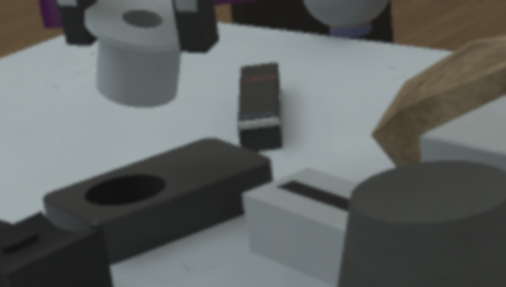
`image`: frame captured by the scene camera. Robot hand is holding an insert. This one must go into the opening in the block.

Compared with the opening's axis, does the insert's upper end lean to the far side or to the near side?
near side
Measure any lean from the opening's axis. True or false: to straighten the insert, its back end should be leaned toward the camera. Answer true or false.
false
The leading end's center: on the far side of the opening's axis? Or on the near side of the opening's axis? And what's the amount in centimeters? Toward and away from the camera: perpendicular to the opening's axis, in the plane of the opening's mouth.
0.5 cm to the far side
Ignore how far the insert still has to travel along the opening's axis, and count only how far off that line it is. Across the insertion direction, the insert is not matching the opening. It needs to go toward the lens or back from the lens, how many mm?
Toward the lens, 5 mm.
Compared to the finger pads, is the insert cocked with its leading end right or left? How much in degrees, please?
14.9 deg left
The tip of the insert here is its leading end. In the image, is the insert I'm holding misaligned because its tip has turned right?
No
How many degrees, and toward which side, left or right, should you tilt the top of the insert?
13.2 degrees, left
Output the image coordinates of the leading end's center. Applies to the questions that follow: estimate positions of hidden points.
[136, 87]
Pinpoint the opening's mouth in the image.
[125, 189]
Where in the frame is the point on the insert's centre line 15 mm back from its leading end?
[140, 43]
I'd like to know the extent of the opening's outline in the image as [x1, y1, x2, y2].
[84, 174, 166, 206]
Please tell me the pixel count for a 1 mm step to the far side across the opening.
1.1
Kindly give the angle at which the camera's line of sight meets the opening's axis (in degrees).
70.2
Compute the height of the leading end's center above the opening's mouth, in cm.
3.1
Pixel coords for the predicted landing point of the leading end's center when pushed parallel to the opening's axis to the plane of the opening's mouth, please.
[152, 179]
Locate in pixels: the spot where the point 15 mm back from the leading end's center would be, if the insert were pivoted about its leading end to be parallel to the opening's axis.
[128, 40]
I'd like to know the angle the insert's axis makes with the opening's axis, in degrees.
18.2
